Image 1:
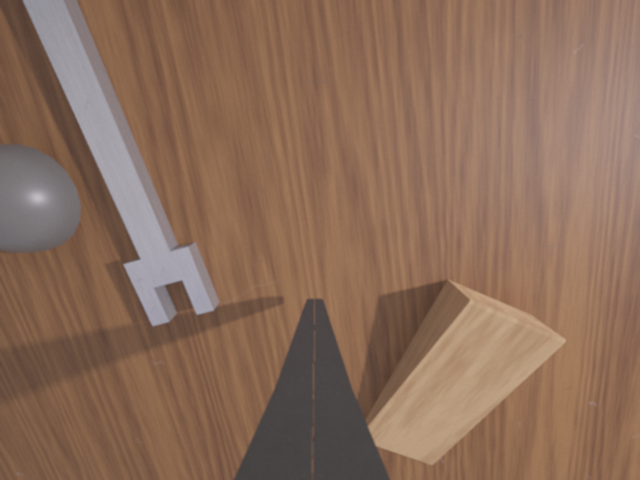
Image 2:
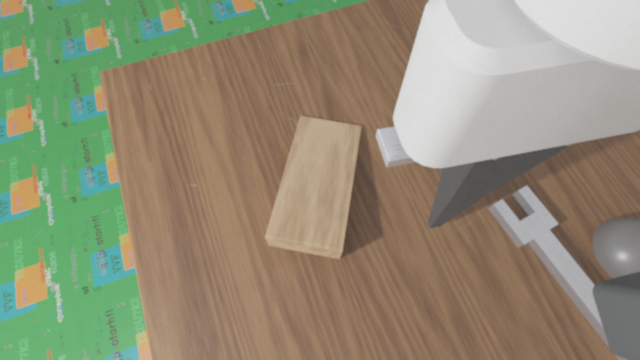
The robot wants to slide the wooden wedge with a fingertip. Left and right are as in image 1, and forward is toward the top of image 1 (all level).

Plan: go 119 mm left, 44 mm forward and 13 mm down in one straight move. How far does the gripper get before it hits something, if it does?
About 61 mm
